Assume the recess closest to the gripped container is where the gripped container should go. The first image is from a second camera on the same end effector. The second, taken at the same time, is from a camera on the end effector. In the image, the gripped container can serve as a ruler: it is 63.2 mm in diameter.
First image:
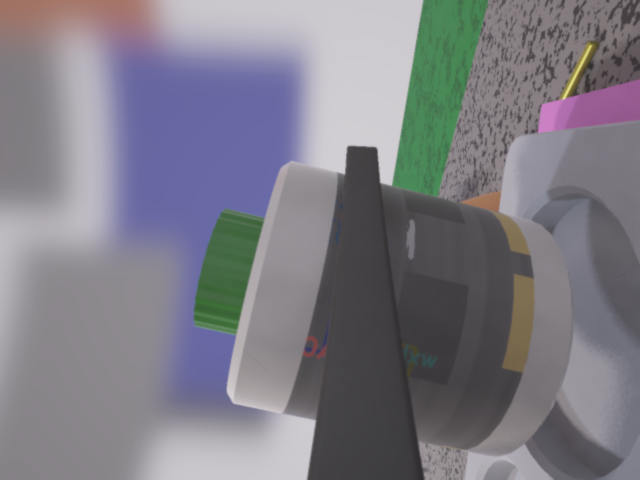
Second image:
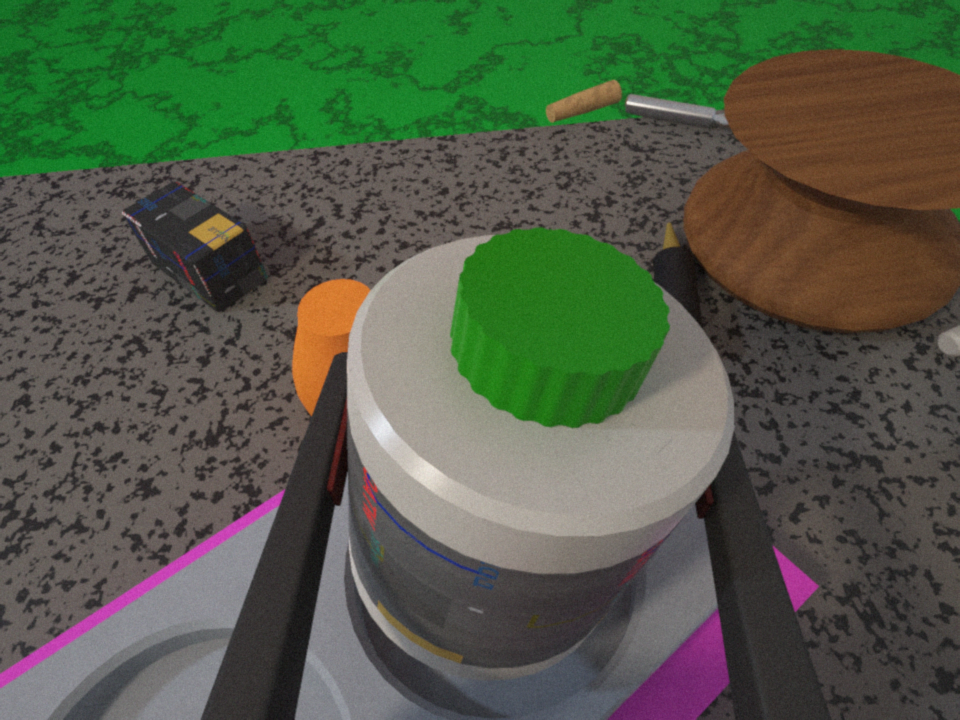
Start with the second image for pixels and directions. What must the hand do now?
Swing the gripped container's back end 11° left and 3° towards the camera, pivoting on its leading end. Then slide it straight in.
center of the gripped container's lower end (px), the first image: (501, 332)
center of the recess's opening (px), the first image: (550, 327)
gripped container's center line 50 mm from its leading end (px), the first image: (325, 292)
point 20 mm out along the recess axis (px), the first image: (476, 322)
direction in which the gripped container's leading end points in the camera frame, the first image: [0.97, 0.23, 0.07]
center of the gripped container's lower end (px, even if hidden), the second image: (482, 540)
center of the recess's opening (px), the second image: (493, 555)
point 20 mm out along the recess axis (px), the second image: (492, 523)
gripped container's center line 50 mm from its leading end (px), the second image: (524, 416)
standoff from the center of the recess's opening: 1.27 cm
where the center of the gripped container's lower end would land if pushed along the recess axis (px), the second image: (484, 560)
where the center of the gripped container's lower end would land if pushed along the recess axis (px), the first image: (547, 335)
